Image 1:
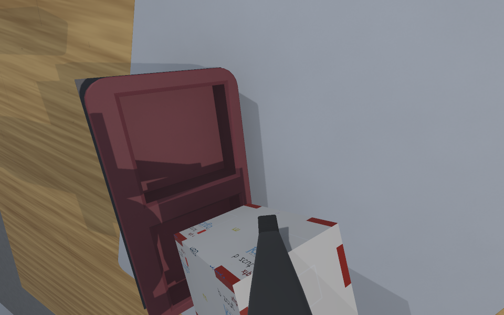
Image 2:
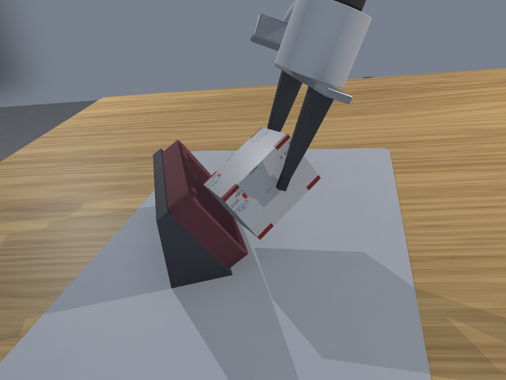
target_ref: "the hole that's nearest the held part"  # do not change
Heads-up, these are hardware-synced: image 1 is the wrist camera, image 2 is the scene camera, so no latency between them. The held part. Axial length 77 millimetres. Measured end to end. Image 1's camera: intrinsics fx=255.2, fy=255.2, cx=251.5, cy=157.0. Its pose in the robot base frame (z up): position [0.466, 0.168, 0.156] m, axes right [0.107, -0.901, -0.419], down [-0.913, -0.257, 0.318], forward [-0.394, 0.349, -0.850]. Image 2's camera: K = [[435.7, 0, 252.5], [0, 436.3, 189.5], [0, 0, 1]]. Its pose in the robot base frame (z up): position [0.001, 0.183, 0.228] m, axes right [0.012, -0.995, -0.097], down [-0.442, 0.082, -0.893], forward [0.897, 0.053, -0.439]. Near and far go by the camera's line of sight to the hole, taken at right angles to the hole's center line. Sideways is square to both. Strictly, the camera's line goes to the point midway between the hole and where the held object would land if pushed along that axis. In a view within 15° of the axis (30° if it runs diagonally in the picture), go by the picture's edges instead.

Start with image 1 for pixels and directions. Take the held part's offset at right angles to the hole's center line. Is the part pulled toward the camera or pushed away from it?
pushed

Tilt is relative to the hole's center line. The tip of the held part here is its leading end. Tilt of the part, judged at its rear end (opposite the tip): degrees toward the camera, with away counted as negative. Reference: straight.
13°

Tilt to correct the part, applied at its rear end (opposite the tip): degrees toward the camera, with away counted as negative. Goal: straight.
-13°

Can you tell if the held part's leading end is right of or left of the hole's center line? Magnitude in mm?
4.8 mm right

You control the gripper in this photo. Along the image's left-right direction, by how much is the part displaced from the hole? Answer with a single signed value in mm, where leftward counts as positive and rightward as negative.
-4.8 mm

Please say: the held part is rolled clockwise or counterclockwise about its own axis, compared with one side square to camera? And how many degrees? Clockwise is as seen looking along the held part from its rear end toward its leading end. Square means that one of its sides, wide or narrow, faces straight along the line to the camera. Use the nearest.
36° clockwise
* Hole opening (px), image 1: (208,249)
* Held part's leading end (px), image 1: (224,256)
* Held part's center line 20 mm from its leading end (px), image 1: (239,266)
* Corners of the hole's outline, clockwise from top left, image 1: (153,229), (240,195), (249,265), (173,307)
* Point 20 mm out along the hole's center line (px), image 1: (222,266)
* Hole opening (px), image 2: (217,210)
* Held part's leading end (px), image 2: (230,211)
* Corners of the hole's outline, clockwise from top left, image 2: (193,175), (231,216), (243,247), (200,203)
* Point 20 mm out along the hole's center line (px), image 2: (234,196)
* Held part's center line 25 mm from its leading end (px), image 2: (250,191)
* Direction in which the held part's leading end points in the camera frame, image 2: [-0.70, 0.70, -0.13]
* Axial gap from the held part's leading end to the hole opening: 9.0 mm
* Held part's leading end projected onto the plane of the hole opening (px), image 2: (222,217)
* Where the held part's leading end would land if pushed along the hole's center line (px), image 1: (218,249)

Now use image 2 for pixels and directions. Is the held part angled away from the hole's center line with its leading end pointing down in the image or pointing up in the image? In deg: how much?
6° down

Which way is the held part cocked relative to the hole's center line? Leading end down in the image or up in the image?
Down

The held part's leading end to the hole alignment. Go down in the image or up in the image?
Up
